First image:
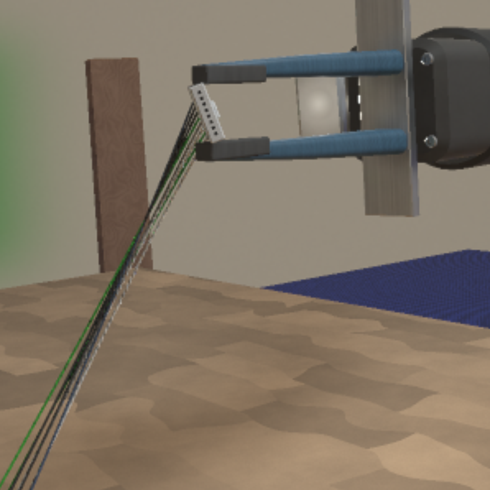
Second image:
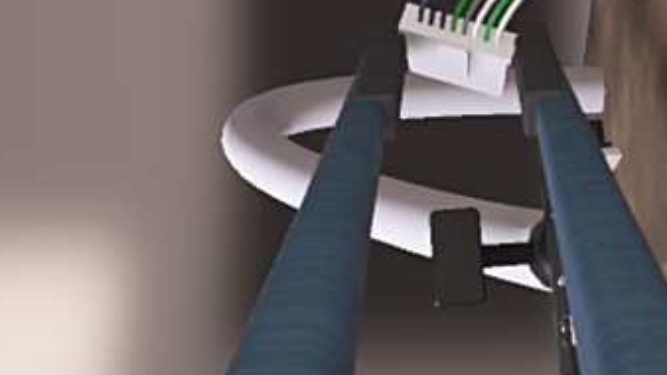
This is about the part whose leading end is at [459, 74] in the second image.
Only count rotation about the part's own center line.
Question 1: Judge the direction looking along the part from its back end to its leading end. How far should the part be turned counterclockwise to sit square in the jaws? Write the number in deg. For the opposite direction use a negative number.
+18.9
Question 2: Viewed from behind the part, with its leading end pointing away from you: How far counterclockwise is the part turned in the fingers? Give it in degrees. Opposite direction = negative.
-18.9
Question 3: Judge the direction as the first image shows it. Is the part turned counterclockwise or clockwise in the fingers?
counterclockwise
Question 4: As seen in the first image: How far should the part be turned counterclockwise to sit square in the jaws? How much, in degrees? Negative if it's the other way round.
-18.9
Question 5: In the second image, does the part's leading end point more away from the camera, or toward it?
away
